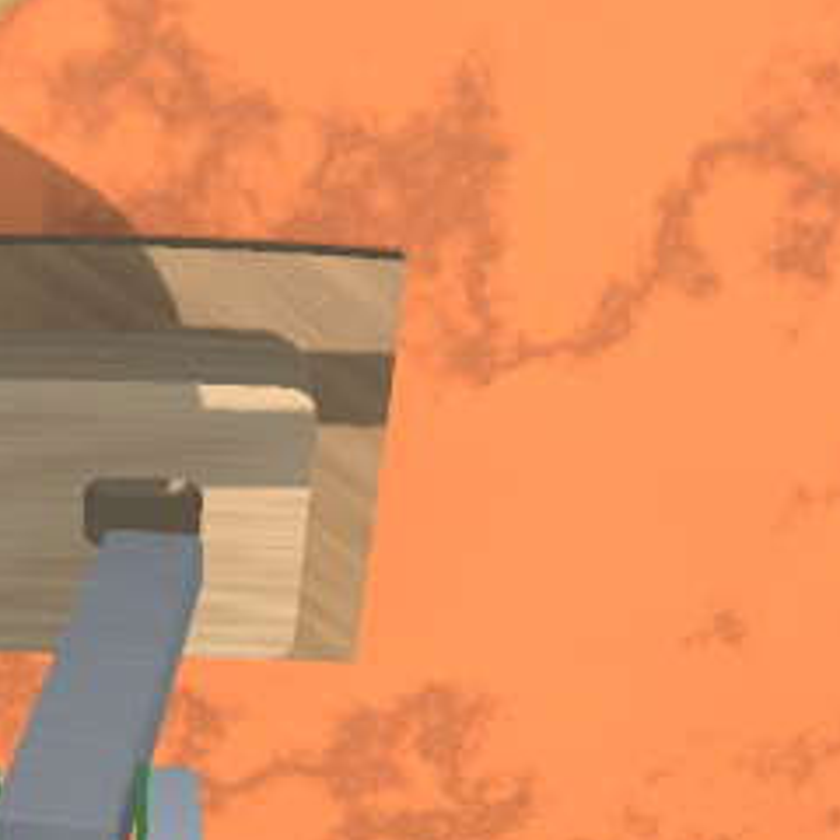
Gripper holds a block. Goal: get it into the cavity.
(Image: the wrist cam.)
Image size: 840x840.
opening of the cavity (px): (142, 513)
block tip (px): (154, 557)
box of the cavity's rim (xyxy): [83, 477, 202, 549]
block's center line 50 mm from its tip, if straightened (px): (146, 771)

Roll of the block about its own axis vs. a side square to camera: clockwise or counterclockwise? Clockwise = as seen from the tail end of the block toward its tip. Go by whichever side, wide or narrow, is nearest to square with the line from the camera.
counterclockwise

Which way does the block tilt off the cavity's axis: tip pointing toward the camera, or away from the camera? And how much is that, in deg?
toward, 2°

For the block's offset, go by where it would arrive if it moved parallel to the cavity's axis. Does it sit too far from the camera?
No.

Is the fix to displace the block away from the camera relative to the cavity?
Yes

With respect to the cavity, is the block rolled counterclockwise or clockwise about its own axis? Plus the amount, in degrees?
counterclockwise, 2°

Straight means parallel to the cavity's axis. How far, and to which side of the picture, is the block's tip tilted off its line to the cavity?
9° to the right

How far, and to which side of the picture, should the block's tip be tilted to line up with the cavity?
9° to the left
